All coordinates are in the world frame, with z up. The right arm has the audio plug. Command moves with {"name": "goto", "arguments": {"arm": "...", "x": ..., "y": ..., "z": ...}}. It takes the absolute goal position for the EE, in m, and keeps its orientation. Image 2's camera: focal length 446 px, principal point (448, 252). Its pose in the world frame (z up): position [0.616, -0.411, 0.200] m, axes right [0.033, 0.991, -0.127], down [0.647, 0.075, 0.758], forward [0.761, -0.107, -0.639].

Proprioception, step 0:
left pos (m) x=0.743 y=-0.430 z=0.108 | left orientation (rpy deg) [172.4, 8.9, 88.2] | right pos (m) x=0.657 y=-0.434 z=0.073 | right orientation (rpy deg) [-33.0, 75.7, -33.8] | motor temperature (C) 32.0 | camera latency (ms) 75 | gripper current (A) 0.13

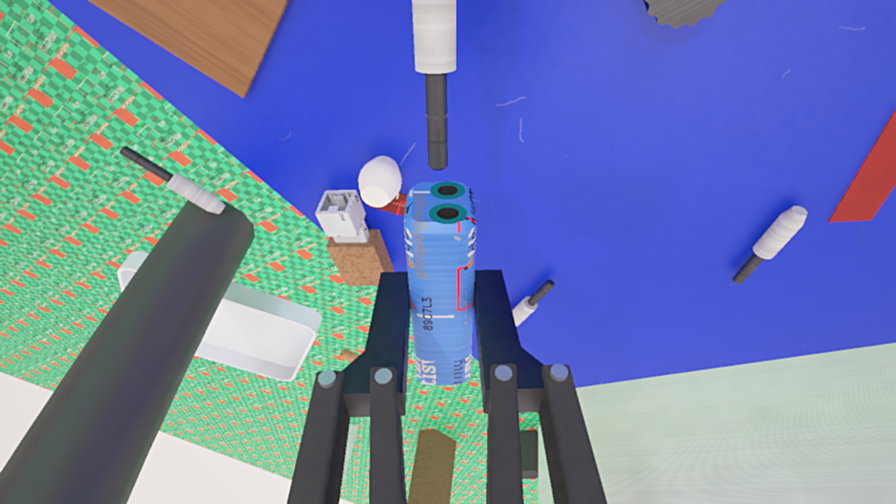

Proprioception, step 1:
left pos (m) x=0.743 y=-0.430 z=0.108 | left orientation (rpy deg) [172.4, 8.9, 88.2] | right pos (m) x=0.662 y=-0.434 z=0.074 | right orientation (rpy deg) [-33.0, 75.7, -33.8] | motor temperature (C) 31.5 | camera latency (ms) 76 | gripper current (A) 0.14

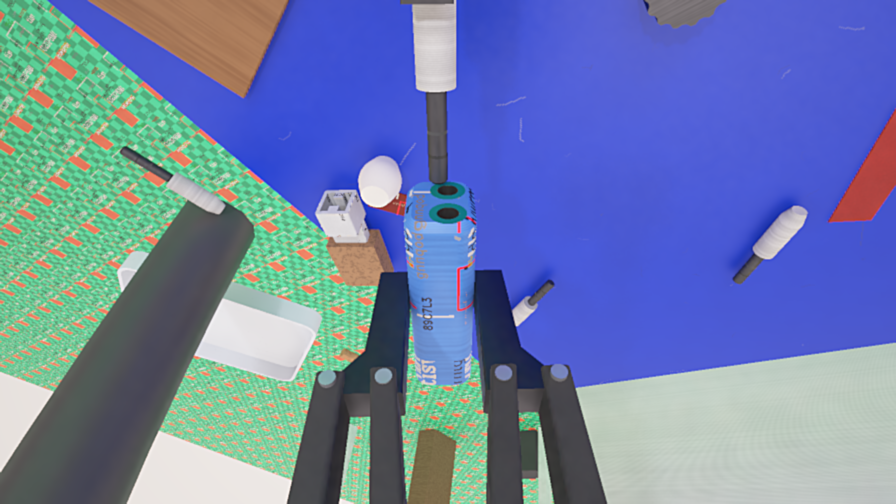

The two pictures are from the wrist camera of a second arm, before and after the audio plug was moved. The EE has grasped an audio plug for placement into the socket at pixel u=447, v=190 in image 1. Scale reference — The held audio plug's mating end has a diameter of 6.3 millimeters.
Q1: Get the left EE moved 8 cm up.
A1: {"name": "goto", "arguments": {"arm": "left", "x": 0.743, "y": -0.430, "z": 0.188}}
